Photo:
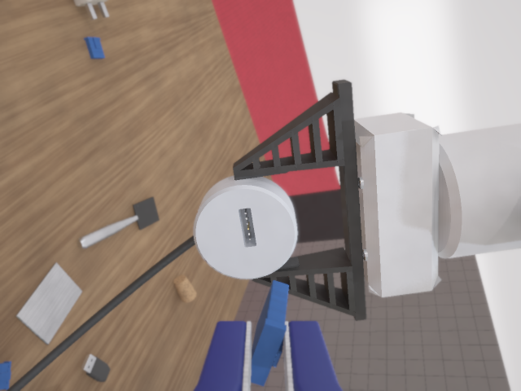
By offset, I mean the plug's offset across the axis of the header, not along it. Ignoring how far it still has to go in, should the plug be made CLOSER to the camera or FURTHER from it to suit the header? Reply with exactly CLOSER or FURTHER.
FURTHER
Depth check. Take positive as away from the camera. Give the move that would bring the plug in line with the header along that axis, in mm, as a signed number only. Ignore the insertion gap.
+1.5
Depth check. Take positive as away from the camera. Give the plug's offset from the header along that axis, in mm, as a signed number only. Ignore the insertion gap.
-1.5
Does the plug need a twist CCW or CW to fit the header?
It needs a 25° twist CCW.
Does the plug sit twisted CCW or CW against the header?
It sits twisted 25° CW.
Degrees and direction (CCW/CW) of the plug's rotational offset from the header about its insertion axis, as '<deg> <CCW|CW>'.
25 CW
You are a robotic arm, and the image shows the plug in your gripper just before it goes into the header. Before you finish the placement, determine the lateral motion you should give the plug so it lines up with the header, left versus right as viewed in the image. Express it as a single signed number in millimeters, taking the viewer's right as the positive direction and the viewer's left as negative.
-9.8 mm
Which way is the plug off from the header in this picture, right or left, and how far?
Right, 9.8 mm
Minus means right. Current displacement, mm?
-9.8 mm
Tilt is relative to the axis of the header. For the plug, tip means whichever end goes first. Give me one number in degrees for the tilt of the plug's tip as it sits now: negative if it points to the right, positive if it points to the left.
-6°
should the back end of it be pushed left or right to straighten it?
right
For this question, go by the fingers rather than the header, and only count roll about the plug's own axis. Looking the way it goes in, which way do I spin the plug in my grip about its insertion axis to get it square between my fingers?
Counterclockwise
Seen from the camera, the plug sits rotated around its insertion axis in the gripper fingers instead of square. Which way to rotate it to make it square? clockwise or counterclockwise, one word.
counterclockwise
